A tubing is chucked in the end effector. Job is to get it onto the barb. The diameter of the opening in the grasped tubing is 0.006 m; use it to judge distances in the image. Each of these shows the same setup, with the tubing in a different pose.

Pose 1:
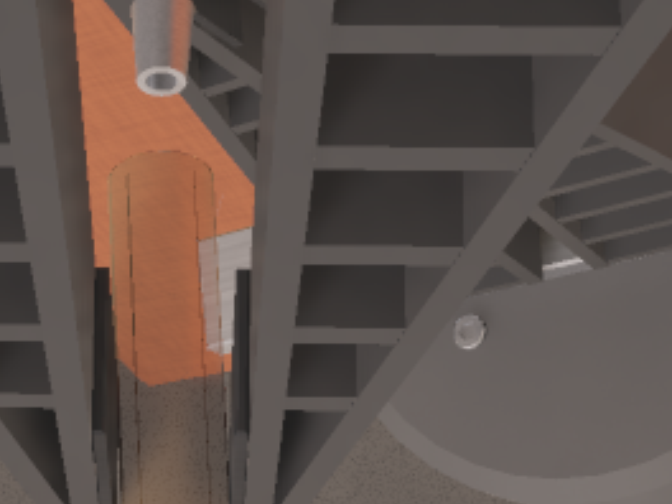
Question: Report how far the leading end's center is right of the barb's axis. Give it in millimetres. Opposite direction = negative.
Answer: 0.0

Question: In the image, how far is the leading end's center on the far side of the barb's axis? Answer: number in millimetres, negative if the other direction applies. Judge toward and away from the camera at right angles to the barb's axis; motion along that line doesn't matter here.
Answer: 1.4
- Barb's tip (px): (161,81)

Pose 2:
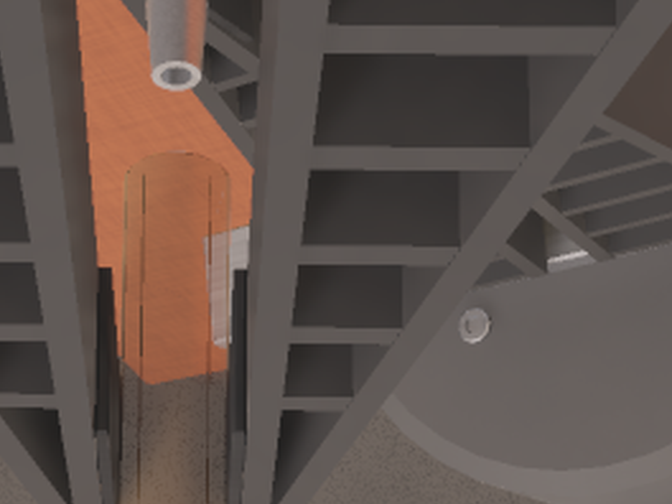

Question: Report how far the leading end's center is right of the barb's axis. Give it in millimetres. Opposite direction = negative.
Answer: 0.1

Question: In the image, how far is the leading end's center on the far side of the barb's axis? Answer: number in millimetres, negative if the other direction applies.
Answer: 0.0
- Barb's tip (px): (176,76)

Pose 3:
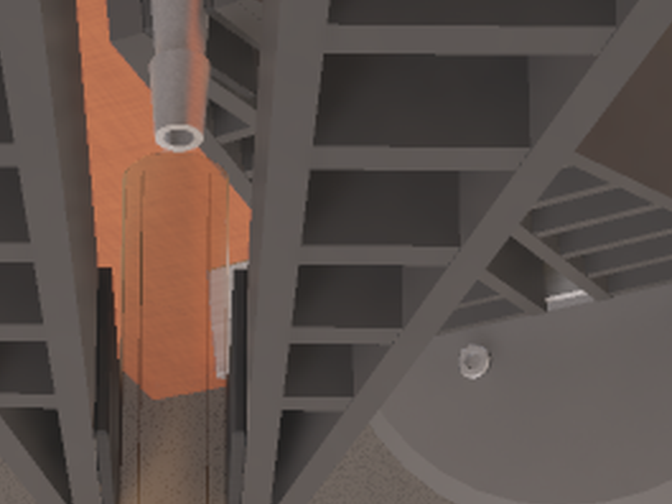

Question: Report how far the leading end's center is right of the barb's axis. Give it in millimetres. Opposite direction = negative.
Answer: -0.2

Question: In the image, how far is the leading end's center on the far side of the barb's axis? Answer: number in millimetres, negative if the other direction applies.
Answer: -4.0
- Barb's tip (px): (178,137)

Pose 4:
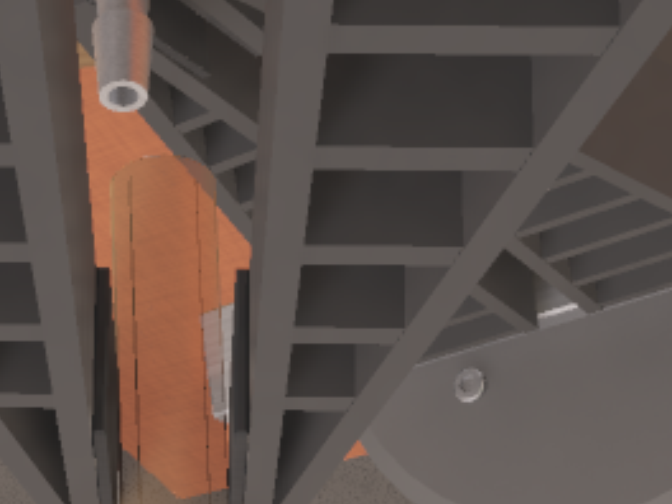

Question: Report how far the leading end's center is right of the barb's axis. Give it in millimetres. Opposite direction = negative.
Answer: 3.4

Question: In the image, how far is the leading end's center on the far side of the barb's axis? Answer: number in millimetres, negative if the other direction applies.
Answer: -1.0
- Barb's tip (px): (123,96)

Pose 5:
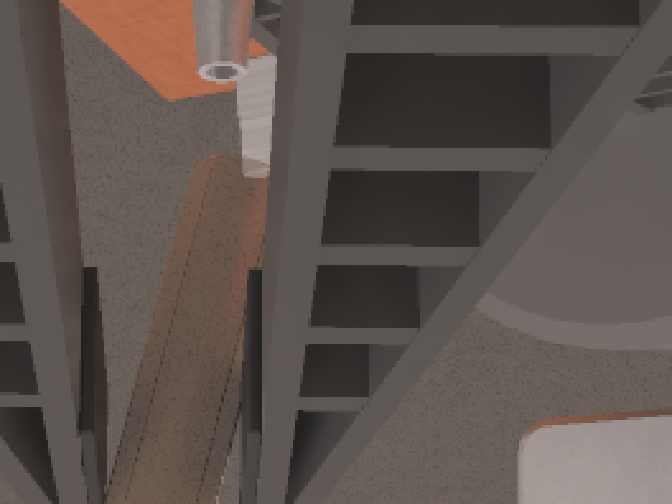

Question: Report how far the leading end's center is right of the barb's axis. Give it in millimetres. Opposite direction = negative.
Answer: 1.9

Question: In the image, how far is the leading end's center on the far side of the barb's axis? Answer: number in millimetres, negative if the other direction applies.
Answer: -2.8
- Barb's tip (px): (222,72)

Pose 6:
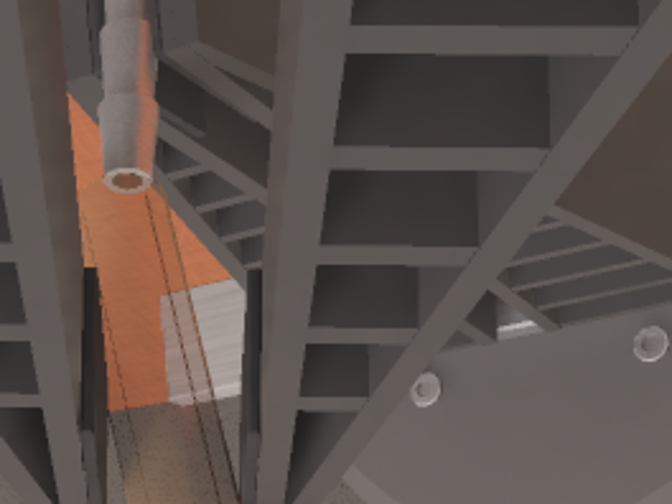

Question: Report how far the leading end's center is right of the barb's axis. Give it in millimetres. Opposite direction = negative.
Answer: -1.0

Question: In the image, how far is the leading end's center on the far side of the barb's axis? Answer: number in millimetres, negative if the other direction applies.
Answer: -0.9
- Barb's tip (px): (127,180)
